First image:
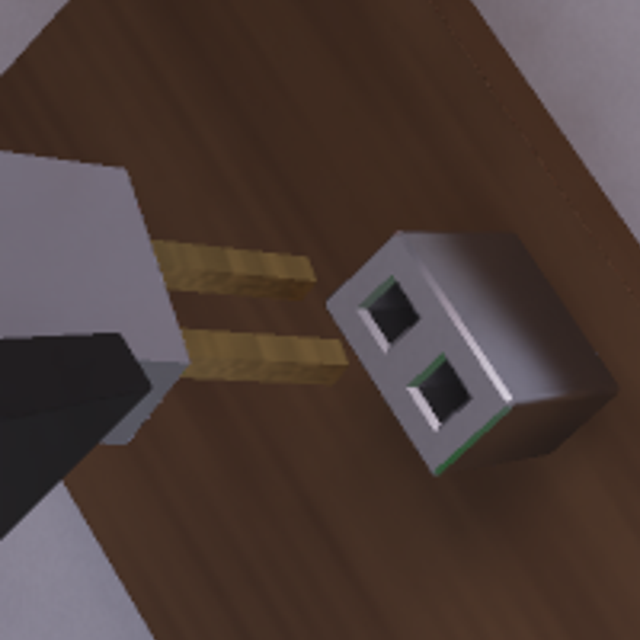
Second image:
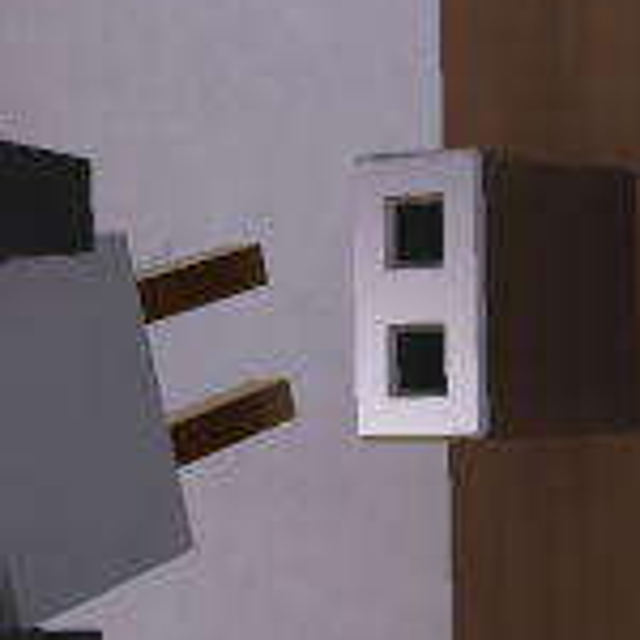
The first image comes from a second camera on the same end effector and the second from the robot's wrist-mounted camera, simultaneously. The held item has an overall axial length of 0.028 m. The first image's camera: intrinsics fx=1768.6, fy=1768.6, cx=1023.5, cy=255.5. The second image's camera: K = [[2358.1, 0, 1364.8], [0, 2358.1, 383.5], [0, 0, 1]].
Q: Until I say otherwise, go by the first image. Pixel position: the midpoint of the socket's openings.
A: (413, 352)

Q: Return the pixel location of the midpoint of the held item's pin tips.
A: (320, 320)

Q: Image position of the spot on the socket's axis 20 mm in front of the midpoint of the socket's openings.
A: (224, 368)

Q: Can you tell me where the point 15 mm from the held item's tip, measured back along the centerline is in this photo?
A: (122, 304)

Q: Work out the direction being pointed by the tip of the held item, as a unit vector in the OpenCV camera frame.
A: [0.58, 0.10, 0.81]

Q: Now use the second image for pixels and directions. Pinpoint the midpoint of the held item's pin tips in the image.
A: (260, 332)

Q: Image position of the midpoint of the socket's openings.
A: (414, 296)

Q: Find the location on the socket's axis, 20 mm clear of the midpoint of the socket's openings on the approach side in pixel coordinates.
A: (150, 283)

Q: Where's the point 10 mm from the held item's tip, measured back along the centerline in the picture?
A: (145, 374)

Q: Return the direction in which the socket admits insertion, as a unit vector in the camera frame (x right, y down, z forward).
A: [0.33, 0.00, 0.94]

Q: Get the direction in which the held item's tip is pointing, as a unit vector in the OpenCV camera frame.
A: [0.17, -0.25, 0.95]

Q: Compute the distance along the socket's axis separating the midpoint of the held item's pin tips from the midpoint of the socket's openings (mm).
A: 10.6

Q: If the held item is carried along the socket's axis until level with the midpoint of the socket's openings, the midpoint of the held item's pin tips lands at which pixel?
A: (391, 335)

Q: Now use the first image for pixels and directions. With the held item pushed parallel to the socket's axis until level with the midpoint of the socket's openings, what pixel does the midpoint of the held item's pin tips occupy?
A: (413, 315)

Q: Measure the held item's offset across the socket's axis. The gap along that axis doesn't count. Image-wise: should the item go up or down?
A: Down

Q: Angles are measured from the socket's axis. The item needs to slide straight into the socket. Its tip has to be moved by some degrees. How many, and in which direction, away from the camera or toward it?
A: 15 degrees, away from the camera.

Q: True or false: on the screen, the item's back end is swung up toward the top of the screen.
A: True
